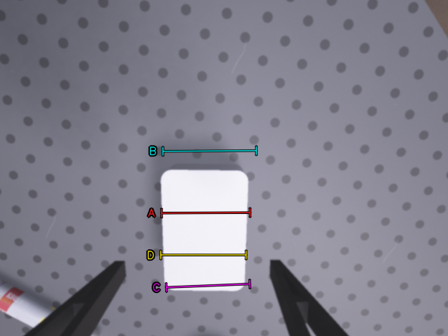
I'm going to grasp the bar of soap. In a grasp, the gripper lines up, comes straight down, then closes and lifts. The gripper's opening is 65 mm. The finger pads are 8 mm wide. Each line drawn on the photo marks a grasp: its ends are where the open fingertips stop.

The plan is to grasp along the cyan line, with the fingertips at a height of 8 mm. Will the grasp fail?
Yes.
